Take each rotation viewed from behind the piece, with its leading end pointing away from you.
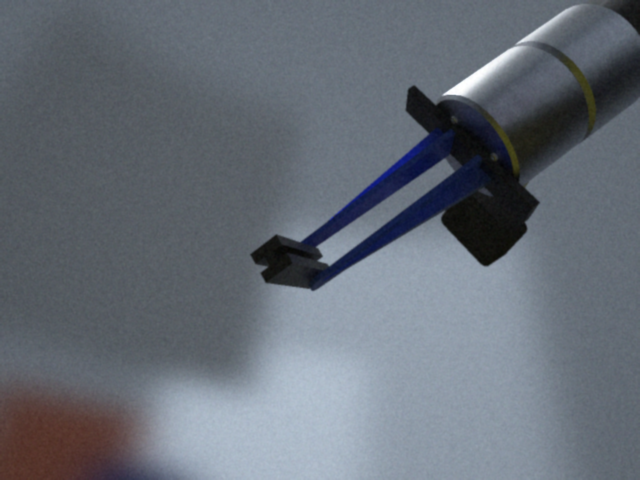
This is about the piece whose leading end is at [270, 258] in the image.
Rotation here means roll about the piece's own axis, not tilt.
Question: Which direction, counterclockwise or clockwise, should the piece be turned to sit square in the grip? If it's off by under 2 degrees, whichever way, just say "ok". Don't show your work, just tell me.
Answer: Clockwise

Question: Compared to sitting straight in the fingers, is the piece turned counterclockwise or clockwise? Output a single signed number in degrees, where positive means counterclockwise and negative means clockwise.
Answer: 8
